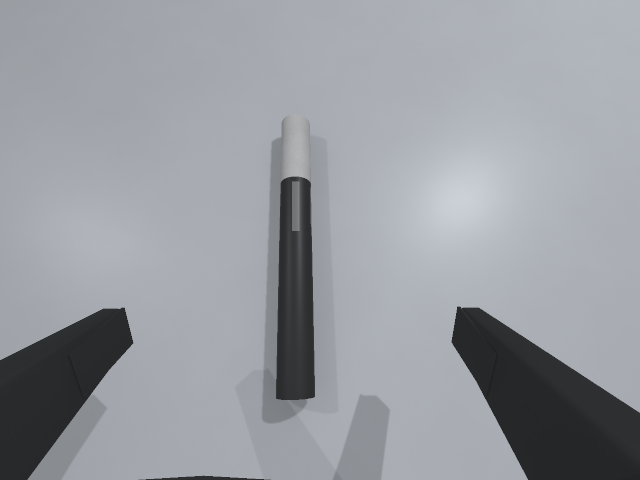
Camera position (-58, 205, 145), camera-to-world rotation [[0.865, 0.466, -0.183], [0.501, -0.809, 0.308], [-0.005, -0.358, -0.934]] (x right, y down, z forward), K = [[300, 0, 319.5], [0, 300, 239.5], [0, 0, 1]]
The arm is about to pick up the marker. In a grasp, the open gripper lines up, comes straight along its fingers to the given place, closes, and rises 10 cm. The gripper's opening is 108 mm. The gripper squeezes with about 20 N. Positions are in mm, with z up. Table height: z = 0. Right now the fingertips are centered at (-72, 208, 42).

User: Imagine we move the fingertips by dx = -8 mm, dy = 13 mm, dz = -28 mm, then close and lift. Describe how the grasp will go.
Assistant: It's held firmly, and lifts cleanly.

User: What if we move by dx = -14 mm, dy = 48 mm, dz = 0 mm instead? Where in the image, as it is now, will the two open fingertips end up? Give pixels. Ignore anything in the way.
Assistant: (187, 196) and (463, 194)

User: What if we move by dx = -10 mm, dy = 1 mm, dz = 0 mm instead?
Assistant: (109, 308) and (427, 307)

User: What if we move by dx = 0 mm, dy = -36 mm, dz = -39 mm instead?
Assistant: (126, 410) and (384, 409)

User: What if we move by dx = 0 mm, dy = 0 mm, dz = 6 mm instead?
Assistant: (118, 323) and (461, 322)

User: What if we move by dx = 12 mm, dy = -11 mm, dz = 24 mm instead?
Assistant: (75, 384) and (525, 383)

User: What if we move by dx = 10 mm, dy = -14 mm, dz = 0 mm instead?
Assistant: (121, 381) and (466, 380)

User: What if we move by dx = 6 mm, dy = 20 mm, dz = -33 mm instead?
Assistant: (215, 299) and (453, 298)
